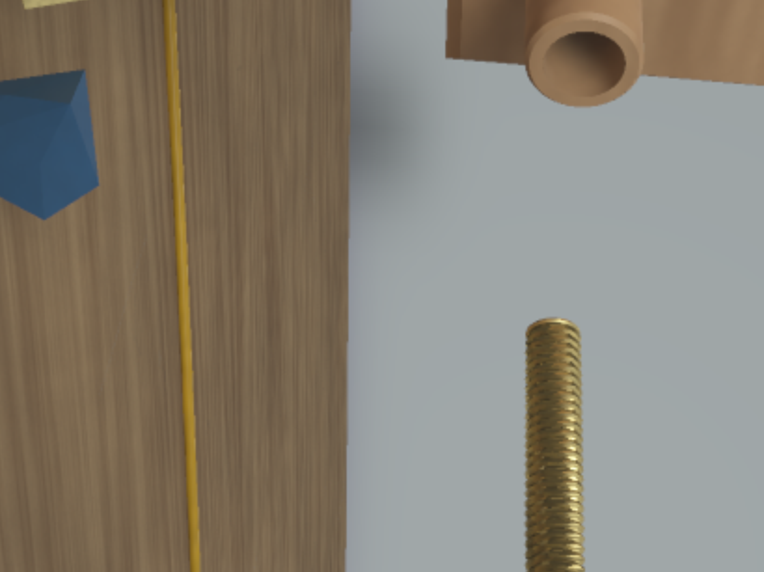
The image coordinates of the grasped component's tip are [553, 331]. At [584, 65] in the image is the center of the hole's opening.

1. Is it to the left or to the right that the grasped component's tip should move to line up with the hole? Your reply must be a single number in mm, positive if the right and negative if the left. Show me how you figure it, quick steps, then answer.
Tip at [553, 331], hole at [584, 65]
Gap along the axis ≈ 7.7 mm
Pushed straight in, it lands at [553, 271]
Its miss has a component of 32.2 px to the left
Scale that way ≈ 10.3 px/mm
Offset = 32.2 / 10.3 = 3.1 mm
So: 3.1

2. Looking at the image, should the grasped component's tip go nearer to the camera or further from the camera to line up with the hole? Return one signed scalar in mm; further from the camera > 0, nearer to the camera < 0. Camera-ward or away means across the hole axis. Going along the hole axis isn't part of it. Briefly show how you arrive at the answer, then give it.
Tip at [553, 331], hole at [584, 65]
Gap along the axis ≈ 7.7 mm
Pushed straight in, it lands at [553, 271]
Its miss has a component of 203.6 px further from the camera
Scale that way ≈ 7.24 px/mm
Offset = 203.6 / 7.24 = 28.1 mm
So: -28.1

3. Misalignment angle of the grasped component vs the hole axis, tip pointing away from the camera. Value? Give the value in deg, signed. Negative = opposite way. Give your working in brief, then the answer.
If it were straight, the grasped component would be seen about 55° from end-on
It's seen about 57° from end-on
Its tail end leans 57 - 55 = 2° further from the camera, so its tip points nearer to the camera
So: -2

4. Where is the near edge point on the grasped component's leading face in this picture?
[552, 316]

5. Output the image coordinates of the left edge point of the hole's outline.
[542, 65]

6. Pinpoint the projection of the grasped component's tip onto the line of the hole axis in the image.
[585, 134]

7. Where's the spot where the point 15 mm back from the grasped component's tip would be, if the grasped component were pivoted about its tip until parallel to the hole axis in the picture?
[553, 456]

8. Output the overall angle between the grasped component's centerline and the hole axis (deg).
2
